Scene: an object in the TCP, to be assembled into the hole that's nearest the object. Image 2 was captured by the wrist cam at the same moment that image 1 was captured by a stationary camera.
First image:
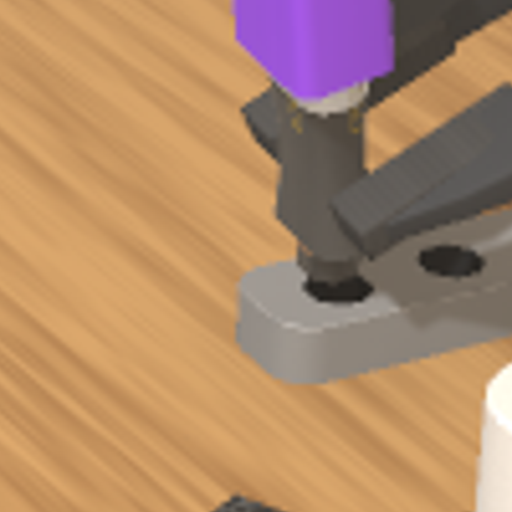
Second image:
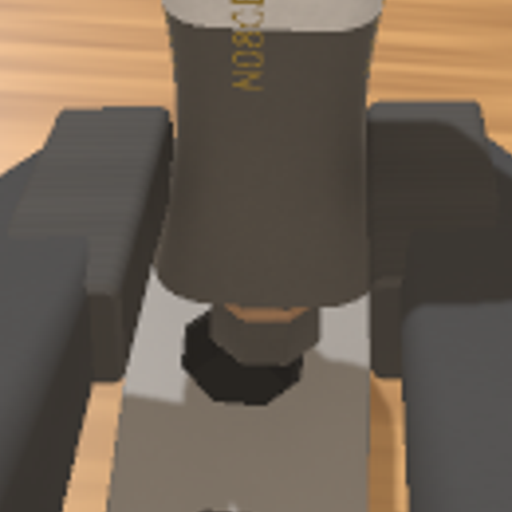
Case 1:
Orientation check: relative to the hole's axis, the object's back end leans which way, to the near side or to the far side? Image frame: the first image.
near side

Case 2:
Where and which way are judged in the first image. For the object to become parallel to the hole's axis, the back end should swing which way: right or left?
right

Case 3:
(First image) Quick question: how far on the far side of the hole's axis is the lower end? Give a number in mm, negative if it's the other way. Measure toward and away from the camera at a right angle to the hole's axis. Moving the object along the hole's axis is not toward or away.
1.3

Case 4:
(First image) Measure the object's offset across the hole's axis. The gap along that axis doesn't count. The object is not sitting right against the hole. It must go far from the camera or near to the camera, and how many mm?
Near to the camera, by 1.3 mm.
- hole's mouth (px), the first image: (338, 287)
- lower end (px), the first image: (331, 264)
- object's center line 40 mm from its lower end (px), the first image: (316, 65)
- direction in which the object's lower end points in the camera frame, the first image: [0.01, 0.75, 0.66]
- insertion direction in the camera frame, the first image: [-0.09, 0.85, 0.51]
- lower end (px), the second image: (266, 327)
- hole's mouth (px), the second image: (243, 352)
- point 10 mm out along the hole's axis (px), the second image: (253, 287)
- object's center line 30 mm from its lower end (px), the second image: (271, 60)
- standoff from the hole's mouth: 3.5 mm
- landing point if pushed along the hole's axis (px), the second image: (262, 349)
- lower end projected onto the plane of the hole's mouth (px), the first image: (329, 283)
